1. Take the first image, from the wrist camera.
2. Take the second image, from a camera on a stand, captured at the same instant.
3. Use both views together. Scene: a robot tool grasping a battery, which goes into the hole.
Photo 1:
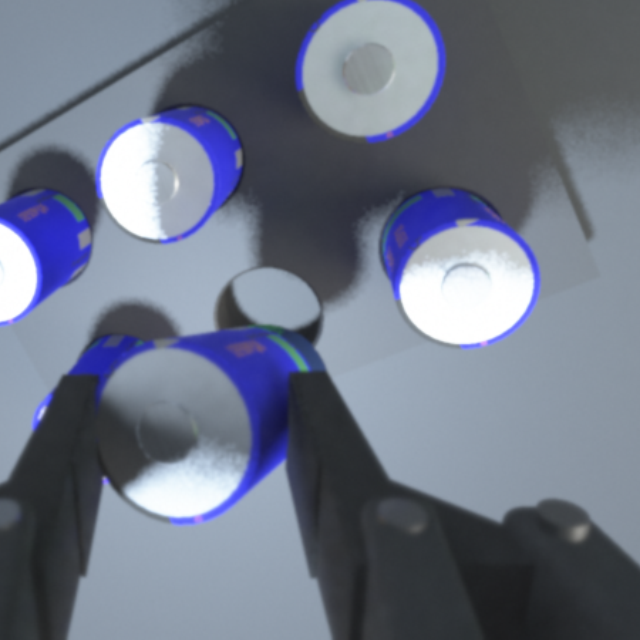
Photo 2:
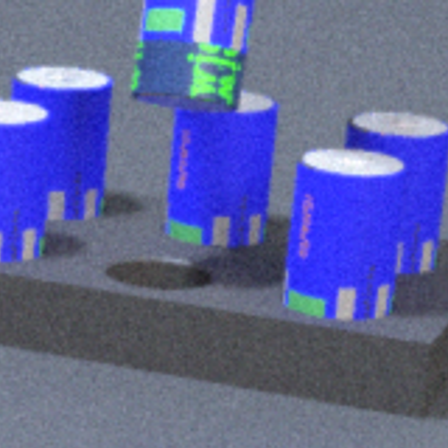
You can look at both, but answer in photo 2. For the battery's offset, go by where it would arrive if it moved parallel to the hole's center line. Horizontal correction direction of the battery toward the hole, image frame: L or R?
L
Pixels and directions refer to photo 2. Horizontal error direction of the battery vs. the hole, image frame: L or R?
R
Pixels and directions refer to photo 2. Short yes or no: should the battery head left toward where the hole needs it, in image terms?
Yes
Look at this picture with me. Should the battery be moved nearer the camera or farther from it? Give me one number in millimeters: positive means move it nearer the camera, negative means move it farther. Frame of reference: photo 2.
-2 mm
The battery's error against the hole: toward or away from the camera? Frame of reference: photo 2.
Toward
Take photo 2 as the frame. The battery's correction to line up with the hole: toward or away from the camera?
Away
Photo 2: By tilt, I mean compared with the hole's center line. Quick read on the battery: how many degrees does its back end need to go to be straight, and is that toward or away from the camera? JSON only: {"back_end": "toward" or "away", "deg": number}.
{"back_end": "toward", "deg": 19}
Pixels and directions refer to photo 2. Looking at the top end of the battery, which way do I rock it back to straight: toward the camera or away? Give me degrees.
Toward the camera, 19°
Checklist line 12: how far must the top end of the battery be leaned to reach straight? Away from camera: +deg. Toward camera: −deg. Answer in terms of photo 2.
-19°
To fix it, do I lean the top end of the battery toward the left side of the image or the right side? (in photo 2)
Left side
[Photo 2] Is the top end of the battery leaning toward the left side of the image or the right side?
Right side
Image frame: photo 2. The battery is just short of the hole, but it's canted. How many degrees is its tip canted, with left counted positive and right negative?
+3°
